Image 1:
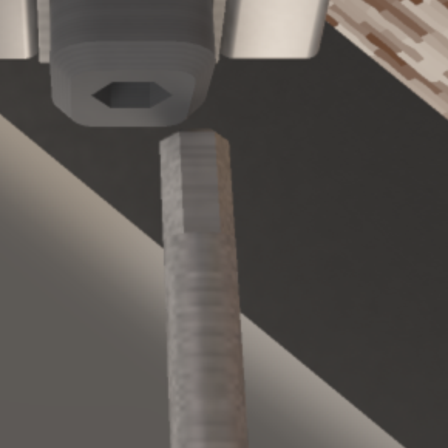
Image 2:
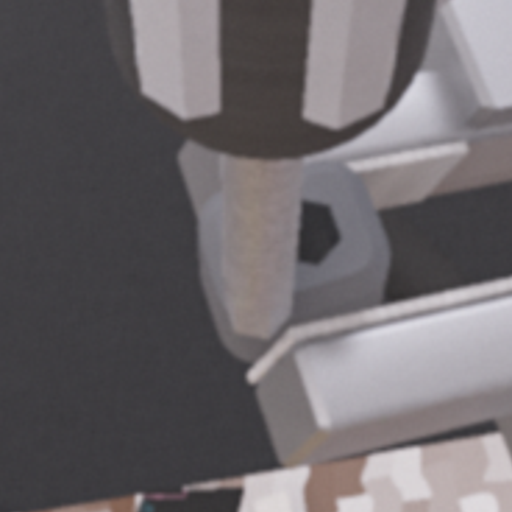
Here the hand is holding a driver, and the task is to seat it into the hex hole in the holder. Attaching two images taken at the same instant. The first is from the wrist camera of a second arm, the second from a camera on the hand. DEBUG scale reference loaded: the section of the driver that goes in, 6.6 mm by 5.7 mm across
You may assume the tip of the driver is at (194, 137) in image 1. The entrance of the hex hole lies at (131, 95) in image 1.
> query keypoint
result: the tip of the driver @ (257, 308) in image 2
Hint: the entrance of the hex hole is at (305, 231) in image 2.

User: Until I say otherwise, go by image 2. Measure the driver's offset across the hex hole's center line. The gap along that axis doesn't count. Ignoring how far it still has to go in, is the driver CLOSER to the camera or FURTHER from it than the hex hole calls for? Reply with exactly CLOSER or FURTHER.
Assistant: CLOSER
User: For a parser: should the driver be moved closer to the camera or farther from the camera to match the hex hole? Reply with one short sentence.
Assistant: It should be moved farther from the camera.
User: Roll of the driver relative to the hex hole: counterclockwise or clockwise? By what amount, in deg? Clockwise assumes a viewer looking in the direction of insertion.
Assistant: 0 deg
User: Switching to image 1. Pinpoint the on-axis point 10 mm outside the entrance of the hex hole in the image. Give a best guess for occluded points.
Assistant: (134, 202)
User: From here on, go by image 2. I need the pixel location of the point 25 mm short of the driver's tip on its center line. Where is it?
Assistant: (260, 225)
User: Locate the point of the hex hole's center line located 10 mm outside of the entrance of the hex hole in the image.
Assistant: (309, 198)
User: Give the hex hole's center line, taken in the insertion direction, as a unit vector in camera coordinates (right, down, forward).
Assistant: [0.03, 0.51, 0.86]
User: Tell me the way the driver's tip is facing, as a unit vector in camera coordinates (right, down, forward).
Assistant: [0.03, 0.51, 0.86]
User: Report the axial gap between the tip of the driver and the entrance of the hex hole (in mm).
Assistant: 2
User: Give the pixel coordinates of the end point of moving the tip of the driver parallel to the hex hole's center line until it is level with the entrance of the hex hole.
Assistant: (257, 312)
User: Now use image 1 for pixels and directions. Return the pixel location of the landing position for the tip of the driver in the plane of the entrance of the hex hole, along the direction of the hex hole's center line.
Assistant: (193, 123)
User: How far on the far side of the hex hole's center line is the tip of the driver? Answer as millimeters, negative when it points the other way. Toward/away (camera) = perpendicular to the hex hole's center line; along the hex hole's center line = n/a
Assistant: 8
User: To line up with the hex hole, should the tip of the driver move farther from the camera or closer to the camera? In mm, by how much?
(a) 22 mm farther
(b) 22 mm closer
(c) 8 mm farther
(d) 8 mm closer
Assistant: d
